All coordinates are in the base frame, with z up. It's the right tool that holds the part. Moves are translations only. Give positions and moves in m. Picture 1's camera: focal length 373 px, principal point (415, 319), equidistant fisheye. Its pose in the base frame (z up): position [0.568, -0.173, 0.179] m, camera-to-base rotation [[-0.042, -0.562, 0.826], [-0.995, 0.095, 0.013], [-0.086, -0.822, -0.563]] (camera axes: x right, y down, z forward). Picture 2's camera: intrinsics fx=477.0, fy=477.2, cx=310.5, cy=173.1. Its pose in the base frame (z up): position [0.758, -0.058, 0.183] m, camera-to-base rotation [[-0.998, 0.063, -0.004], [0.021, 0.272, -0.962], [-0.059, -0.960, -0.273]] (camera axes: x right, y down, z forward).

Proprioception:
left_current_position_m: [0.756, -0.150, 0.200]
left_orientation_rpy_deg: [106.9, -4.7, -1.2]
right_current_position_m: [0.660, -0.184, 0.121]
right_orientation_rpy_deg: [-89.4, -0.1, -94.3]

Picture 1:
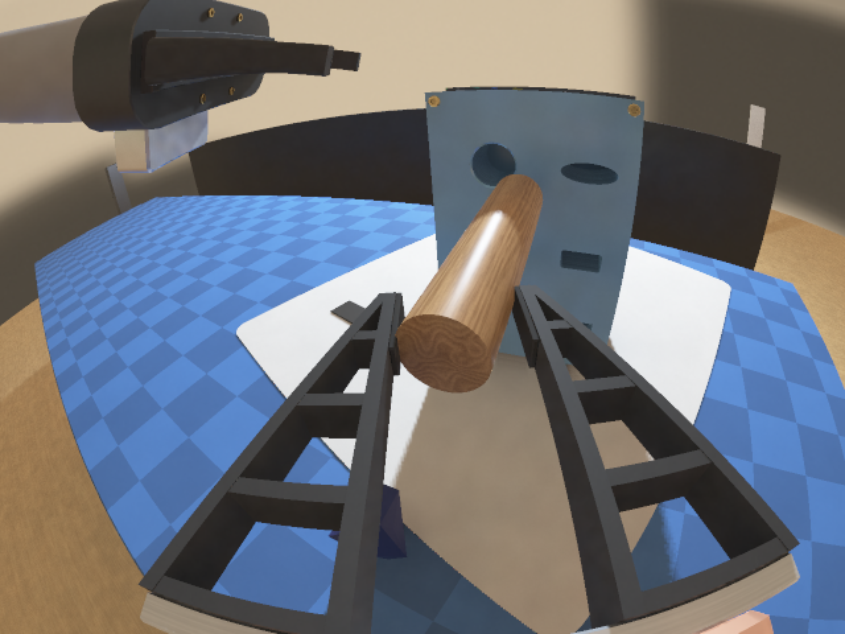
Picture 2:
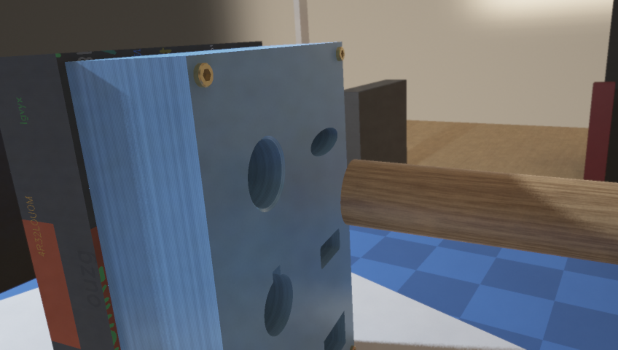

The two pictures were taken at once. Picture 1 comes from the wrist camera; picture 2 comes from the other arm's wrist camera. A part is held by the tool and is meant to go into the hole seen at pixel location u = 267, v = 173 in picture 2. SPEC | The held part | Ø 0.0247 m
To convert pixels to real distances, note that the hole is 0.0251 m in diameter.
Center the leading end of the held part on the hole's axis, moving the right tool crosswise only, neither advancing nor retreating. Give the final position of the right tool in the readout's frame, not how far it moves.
[0.668, -0.168, 0.132]
